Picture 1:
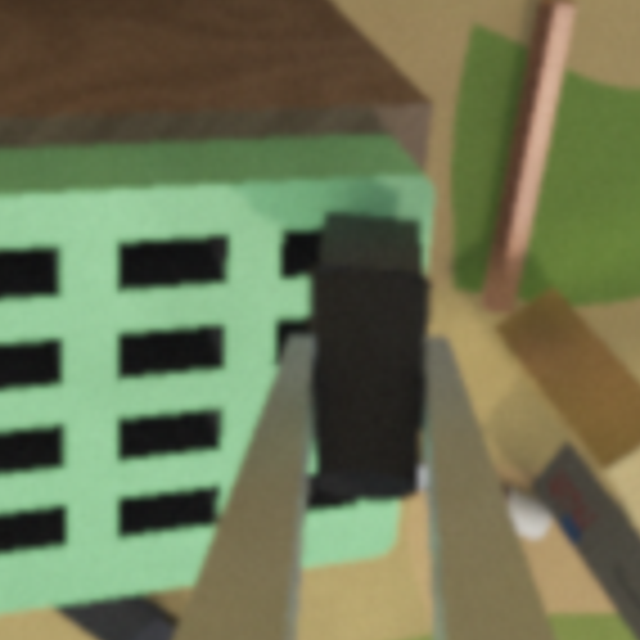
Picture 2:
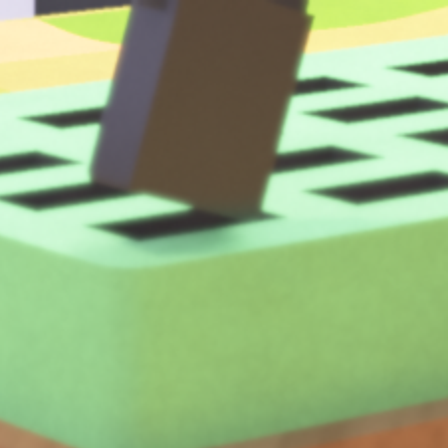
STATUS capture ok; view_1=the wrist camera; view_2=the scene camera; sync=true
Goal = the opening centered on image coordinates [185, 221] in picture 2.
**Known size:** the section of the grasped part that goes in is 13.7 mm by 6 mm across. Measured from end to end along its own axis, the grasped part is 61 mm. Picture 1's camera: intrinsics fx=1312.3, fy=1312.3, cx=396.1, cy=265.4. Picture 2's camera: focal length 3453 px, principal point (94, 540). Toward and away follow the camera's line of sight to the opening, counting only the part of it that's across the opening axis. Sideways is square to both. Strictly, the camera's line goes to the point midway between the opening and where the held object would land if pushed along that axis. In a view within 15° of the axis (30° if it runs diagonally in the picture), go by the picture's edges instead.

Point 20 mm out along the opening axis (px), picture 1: (374, 319)

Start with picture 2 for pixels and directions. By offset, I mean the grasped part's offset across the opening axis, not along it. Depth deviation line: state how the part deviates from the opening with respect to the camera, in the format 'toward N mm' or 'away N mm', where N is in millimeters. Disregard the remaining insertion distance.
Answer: toward 6.0 mm

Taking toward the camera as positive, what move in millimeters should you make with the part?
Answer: -6.0 mm
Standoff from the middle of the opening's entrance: 2.9 mm
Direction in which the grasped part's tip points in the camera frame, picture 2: [-0.26, 0.96, 0.12]
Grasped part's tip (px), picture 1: (370, 233)
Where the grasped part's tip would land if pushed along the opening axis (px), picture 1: (364, 224)
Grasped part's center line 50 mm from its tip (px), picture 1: (367, 427)

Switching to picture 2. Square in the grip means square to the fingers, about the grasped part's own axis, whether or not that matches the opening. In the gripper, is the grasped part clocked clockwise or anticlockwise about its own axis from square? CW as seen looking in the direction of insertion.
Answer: Clockwise
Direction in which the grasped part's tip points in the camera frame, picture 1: [-0.01, -0.44, 0.90]

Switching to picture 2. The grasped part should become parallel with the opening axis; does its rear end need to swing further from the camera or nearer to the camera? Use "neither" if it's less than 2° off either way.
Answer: Nearer

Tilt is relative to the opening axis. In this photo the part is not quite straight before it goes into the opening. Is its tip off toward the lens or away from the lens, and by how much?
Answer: Toward the lens, 11°
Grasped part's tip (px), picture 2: (172, 201)
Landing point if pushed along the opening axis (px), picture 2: (172, 237)

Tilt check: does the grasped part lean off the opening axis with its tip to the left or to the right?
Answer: Left

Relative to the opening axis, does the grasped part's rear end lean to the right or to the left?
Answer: Right
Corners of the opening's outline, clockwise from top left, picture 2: (81, 225), (230, 201), (289, 217), (138, 242)
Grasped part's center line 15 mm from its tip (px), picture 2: (220, 20)
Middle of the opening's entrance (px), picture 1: (332, 251)
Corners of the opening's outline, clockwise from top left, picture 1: (281, 230), (385, 224), (380, 272), (278, 279)

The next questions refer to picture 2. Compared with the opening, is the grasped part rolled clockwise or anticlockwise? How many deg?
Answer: Clockwise, 1°
